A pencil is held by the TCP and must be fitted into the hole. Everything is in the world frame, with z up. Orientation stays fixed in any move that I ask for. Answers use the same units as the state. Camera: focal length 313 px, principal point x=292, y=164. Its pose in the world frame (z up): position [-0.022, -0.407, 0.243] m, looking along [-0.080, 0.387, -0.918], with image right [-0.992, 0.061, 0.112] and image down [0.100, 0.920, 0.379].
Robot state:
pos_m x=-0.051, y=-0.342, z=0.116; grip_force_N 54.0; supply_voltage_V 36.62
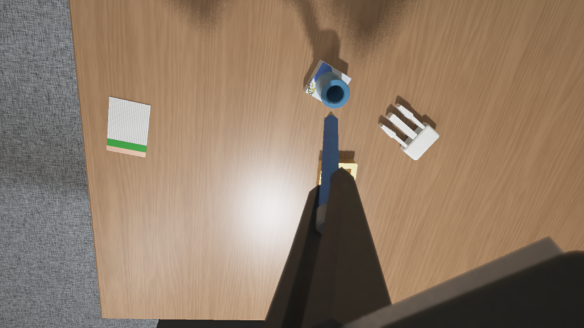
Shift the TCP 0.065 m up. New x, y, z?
x=-0.051, y=-0.342, z=0.181

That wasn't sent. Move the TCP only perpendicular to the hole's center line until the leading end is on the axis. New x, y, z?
x=-0.055, y=-0.352, z=0.117
